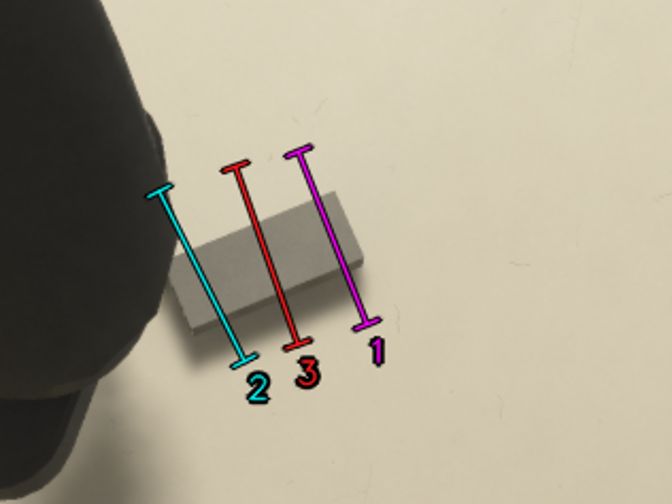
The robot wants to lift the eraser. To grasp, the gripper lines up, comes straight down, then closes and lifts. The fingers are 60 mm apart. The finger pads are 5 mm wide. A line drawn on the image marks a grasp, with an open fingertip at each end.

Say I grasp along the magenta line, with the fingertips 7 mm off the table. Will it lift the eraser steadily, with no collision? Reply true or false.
true
